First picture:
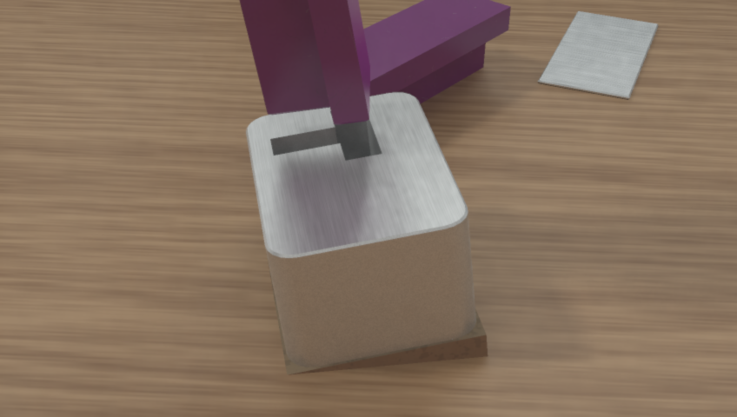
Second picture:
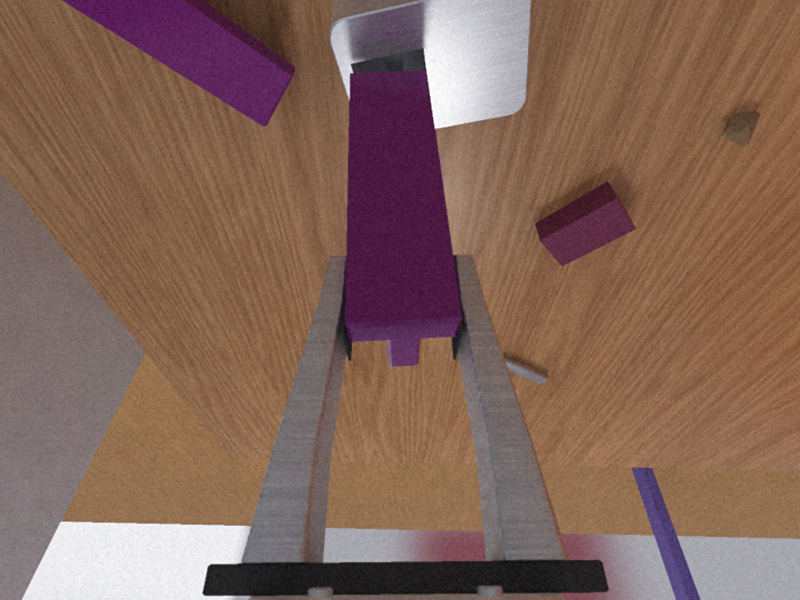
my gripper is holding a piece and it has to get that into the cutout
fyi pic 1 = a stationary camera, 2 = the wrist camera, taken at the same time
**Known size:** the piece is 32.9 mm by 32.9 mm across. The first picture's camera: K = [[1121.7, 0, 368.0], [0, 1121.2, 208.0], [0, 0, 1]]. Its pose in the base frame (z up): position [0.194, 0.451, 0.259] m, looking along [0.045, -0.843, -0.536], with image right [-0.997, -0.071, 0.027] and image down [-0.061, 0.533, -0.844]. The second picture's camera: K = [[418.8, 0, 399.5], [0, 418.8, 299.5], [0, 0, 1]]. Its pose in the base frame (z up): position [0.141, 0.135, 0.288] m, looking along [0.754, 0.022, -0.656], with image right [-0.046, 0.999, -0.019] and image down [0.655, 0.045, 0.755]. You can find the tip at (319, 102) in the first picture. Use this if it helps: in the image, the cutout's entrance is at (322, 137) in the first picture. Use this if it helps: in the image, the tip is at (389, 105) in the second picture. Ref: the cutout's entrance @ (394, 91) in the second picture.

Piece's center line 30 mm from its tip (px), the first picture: (301, 18)
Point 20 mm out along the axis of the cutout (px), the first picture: (314, 83)
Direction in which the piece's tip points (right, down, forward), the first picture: [0.16, 0.80, 0.58]
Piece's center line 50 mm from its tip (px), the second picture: (394, 183)
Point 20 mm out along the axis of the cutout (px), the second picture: (394, 116)
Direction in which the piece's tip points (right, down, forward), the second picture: [-0.05, -0.86, 0.51]
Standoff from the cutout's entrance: 11.9 mm
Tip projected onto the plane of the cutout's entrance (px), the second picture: (389, 90)
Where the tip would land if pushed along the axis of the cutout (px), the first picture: (324, 134)

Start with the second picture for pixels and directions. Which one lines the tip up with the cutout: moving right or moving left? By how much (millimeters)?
Right, 2.2 mm

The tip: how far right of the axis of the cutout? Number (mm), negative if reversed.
-2.2

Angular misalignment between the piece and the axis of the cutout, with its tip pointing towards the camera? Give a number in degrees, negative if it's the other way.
3

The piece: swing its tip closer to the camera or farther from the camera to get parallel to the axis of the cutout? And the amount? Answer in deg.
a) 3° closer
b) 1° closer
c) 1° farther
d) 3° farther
d

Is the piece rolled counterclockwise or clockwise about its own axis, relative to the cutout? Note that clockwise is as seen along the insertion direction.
Clockwise

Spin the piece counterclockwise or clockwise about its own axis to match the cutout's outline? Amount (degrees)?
Counterclockwise, 11°

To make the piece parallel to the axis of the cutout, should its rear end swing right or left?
Left

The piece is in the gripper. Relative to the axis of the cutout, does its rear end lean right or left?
Right
